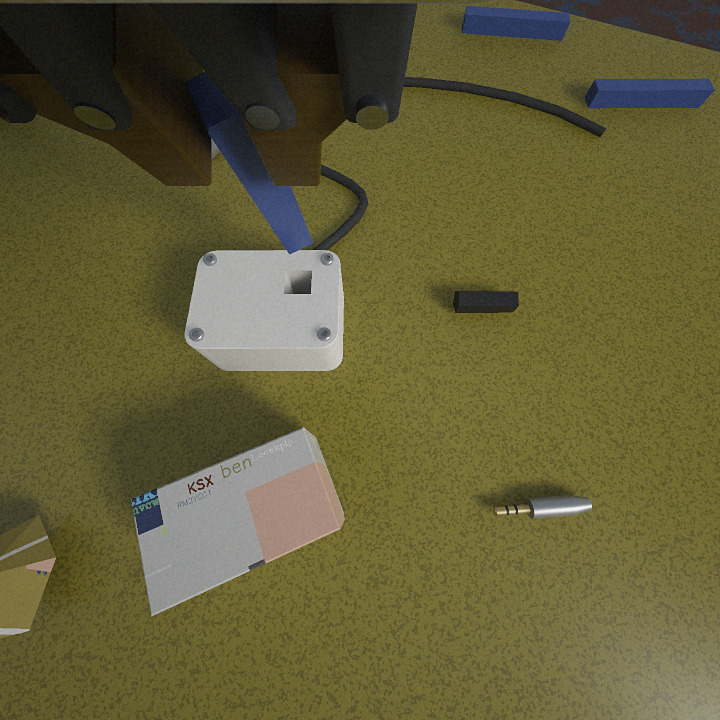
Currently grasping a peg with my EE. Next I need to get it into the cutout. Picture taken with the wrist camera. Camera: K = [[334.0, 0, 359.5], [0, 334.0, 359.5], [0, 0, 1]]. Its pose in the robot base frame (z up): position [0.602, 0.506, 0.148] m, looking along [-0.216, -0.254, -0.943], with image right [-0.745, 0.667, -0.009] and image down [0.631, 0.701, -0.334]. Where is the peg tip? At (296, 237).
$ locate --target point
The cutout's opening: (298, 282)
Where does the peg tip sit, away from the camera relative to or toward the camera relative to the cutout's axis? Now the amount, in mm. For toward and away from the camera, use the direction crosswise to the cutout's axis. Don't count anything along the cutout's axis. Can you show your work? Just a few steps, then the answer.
Tip at (296, 237), cutout at (298, 282)
Gap along the axis ≈ 12.6 mm
Pushed straight in, it lands at (301, 257)
Its miss has a component of 22.6 px away from the camera
Scale that way ≈ 2.02 px/mm
Offset = 22.6 / 2.02 = 11.2 mm
=> Away, 11.2 mm

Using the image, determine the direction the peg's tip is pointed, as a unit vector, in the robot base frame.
[-0.22, -0.25, -0.94]

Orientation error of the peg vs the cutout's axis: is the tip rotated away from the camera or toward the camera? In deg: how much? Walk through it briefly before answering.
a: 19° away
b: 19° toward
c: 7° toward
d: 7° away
If it were straight, the peg would be seen about 41° from end-on
It's seen about 22° from end-on
Its top leans 41 - 22 = 19° toward the camera, so its tip points away from the camera
=> a

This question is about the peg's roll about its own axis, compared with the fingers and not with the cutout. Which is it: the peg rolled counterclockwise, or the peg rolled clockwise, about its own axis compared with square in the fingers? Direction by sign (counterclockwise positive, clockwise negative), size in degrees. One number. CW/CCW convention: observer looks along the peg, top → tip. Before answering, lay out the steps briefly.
Across its tip, its midline runs from (285, 242) to (306, 232)
Square in the fingers, that would run from (284, 237) to (307, 237)
So it's rolled about 26° counterclockwise
=> 26

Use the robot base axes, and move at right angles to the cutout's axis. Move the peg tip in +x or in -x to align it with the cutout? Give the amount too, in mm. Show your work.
Move right ≈ -4.4 mm, along [-0.91, 0.41, 0.00]
Move away from the camera ≈ -11.2 mm, along [-0.41, -0.91, 0.00]
x: -4.4 × -0.91 + -11.2 × -0.41 = 8.6 mm
=> +x, 8.6 mm

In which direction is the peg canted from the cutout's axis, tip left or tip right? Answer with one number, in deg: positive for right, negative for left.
5

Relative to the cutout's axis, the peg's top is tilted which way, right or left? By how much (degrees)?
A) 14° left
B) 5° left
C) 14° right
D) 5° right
B

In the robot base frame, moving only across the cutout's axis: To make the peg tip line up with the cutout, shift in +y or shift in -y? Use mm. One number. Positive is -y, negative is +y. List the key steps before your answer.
Move right ≈ -4.4 mm, along [-0.91, 0.41, 0.00]
Move away from the camera ≈ -11.2 mm, along [-0.41, -0.91, 0.00]
y: -4.4 × 0.41 + -11.2 × -0.91 = 8.4 mm
=> -8.4

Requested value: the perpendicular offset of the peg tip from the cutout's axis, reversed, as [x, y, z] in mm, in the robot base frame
[8.6, 8.4, 0.0]

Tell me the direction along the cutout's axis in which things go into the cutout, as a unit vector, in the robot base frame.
[0.00, 0.00, -1.00]

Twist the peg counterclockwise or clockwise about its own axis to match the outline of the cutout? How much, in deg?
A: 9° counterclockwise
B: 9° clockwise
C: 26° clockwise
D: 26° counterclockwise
C

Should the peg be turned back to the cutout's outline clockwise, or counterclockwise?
clockwise
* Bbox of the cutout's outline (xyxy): [283, 270, 312, 293]
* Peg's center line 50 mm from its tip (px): (256, 160)
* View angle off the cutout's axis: 34°
